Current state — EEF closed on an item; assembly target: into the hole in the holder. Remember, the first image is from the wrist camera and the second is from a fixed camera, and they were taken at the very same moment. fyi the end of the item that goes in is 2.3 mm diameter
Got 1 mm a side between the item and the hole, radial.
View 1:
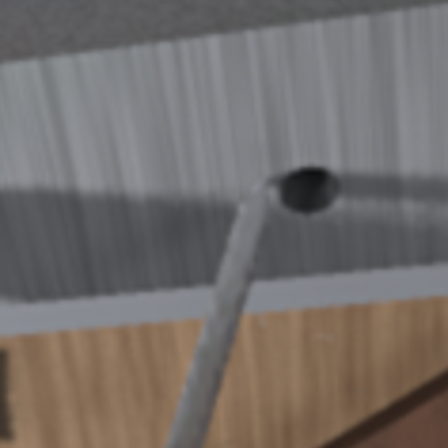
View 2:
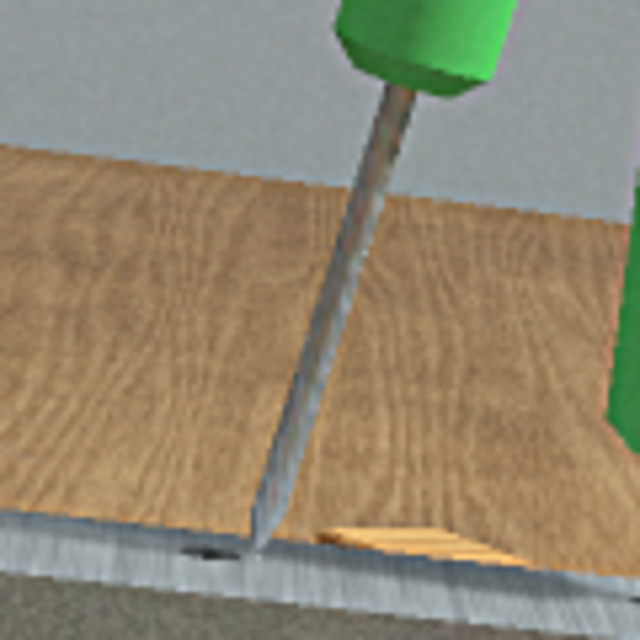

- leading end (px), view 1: (263, 182)
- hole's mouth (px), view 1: (309, 190)
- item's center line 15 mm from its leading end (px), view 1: (222, 319)
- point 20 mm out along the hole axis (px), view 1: (313, 387)
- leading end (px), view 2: (253, 559)
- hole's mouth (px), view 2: (207, 553)
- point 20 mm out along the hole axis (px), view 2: (244, 263)
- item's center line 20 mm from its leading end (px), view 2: (340, 280)
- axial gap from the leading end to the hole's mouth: 0 mm
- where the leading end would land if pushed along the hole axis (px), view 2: (252, 561)
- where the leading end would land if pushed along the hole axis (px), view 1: (263, 180)

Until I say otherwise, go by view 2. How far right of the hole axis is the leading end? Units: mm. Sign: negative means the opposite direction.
3

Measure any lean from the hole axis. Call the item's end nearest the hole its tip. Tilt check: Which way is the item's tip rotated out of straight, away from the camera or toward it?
The tip is rotated 3° away from the camera.

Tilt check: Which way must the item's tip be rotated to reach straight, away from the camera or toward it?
The tip must be rotated 3° toward the camera.

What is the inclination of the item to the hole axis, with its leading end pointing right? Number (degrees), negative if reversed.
-10

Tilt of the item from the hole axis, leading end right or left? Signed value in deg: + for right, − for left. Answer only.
-10
